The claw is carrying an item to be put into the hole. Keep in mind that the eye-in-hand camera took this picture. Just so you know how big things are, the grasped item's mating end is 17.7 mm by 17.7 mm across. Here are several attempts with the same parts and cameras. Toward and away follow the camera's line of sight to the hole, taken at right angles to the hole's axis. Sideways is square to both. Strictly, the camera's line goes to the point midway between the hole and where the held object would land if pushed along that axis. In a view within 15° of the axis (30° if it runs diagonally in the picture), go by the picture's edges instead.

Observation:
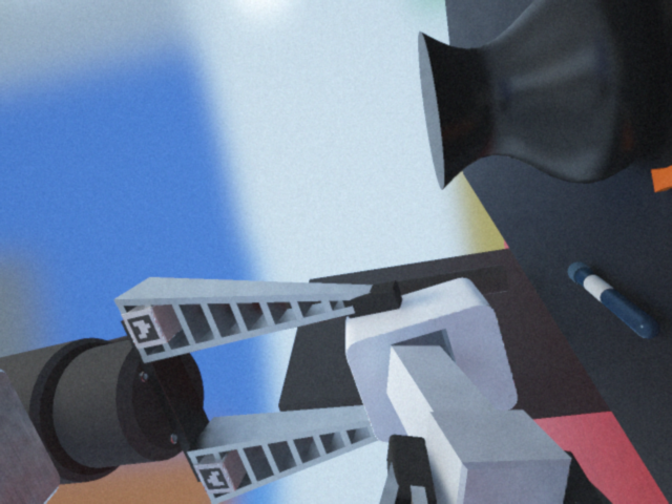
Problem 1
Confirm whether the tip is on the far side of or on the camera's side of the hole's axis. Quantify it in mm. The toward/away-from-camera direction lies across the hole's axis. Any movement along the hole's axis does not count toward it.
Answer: far side, 0.1 mm

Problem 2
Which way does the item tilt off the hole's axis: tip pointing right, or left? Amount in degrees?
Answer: left, 10°

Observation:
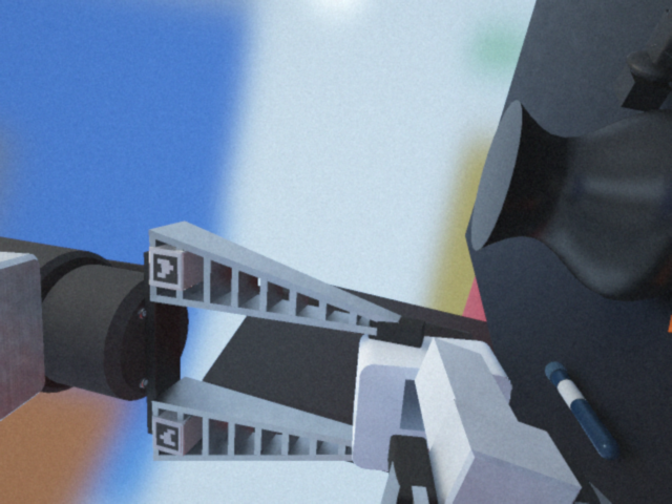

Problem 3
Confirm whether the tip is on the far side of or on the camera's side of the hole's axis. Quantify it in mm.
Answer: camera's side, 13.9 mm

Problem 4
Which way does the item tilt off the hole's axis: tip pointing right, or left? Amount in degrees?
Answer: 0°

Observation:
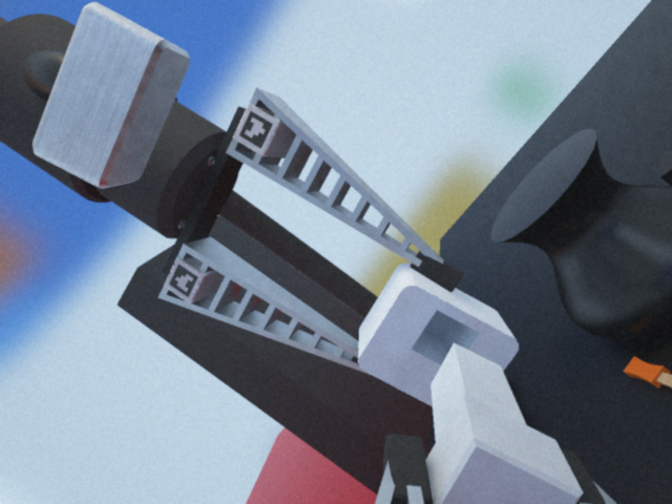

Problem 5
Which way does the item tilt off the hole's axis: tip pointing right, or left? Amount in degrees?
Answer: right, 3°

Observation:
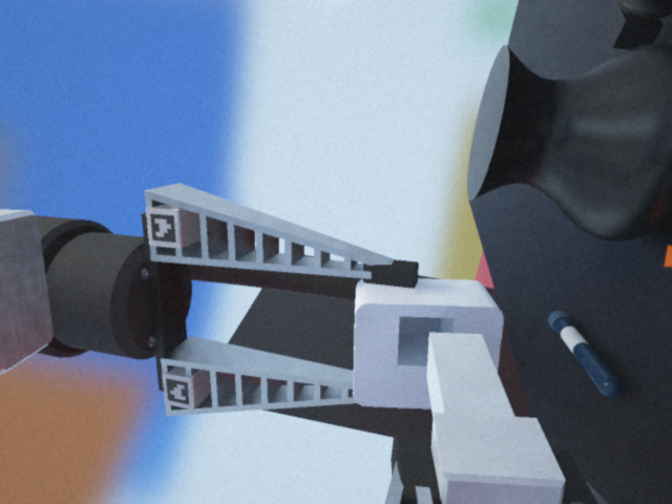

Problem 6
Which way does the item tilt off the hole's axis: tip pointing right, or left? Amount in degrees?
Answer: right, 3°

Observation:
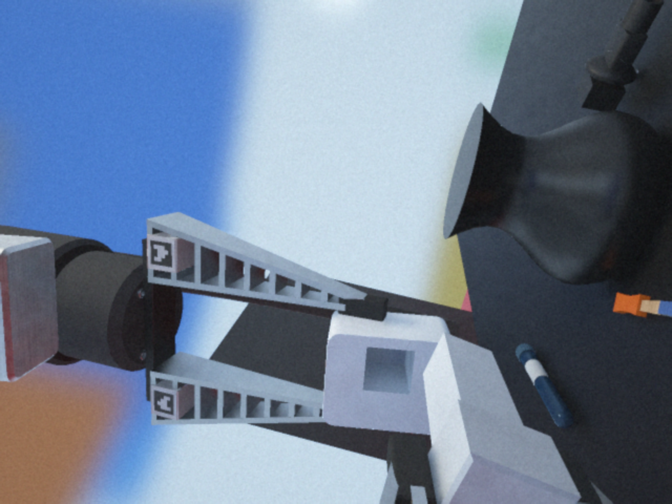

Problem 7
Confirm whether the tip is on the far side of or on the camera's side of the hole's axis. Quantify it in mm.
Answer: camera's side, 13.0 mm

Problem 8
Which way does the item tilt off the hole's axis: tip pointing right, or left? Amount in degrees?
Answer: right, 3°

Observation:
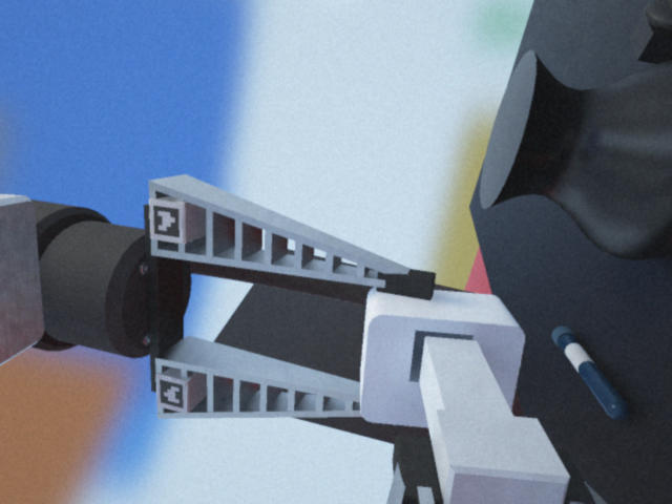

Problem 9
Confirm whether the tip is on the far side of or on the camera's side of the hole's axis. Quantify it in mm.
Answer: far side, 1.3 mm

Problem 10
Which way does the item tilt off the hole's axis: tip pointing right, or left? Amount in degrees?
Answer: 0°

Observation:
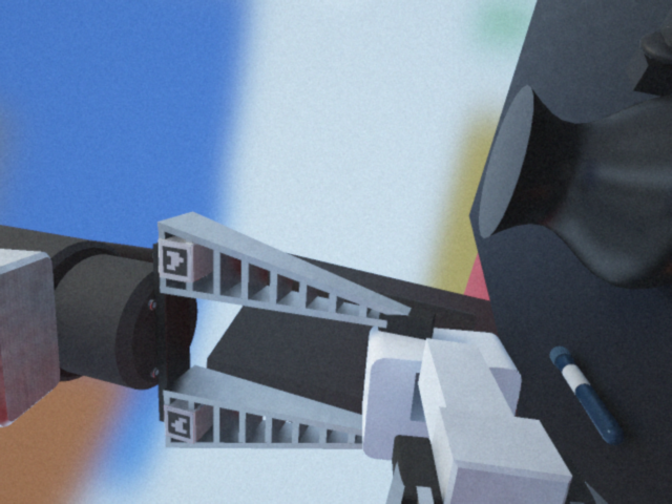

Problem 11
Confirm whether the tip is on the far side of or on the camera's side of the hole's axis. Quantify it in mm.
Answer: camera's side, 14.7 mm

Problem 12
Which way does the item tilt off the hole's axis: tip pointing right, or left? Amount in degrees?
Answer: 0°

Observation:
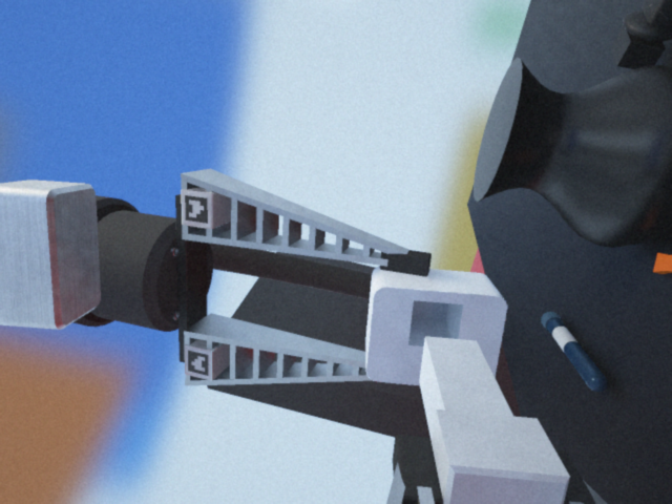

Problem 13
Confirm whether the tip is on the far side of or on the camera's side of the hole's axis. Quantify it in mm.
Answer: 0.0 mm

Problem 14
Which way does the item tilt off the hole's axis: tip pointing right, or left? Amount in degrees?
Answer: 0°
